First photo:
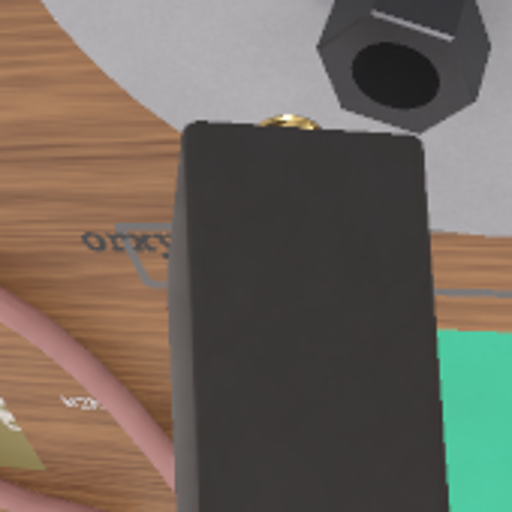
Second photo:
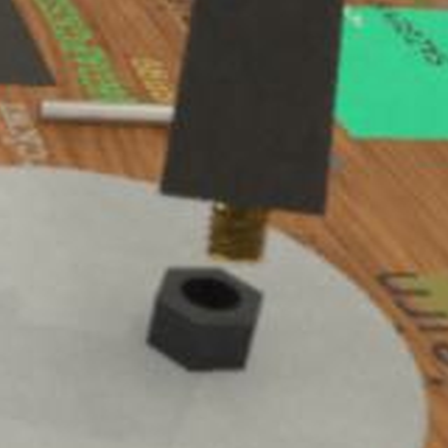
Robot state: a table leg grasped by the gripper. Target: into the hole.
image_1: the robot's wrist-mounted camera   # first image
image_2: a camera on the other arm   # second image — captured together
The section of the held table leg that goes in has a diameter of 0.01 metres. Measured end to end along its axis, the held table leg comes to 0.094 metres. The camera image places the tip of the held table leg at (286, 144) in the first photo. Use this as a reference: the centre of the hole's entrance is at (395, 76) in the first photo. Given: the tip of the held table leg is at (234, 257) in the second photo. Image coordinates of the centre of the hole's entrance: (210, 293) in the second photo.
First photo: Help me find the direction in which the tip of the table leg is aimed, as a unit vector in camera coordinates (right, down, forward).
[-0.02, -0.62, 0.78]

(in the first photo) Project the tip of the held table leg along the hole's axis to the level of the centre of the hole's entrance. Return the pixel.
(316, 67)

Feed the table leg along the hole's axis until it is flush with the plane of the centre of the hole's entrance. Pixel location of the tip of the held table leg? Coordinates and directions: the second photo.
(217, 325)

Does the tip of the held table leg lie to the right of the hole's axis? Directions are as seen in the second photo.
Yes

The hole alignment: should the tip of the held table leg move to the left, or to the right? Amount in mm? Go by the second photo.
2.4 mm left

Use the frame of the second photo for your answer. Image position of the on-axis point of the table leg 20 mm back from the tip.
(250, 136)

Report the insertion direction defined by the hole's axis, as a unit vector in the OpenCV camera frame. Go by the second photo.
[-0.11, 0.87, 0.49]

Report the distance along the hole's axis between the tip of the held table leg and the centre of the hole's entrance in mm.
13.2 mm

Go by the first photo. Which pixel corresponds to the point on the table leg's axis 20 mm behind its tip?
(294, 277)

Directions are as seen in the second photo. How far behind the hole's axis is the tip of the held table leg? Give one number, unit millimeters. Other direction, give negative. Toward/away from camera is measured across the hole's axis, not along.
-9.4

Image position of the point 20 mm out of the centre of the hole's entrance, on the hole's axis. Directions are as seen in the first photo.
(354, 198)

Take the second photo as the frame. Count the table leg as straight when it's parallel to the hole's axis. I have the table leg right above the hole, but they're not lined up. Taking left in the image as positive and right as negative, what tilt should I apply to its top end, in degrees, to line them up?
-5°

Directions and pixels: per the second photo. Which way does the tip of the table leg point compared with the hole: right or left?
Right

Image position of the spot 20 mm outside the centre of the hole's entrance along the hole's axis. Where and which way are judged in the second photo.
(234, 192)

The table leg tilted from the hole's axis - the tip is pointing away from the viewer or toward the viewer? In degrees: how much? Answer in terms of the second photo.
18° toward

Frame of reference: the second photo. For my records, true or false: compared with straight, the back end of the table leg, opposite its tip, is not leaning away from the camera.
False
